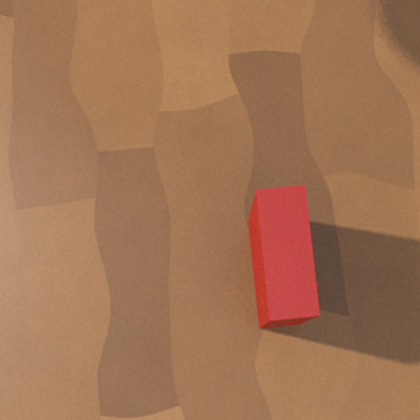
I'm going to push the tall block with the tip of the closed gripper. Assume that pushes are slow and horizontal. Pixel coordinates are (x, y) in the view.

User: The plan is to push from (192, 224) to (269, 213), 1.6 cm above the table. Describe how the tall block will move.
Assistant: It slides, and turns clockwise by about 25° (seen from above).
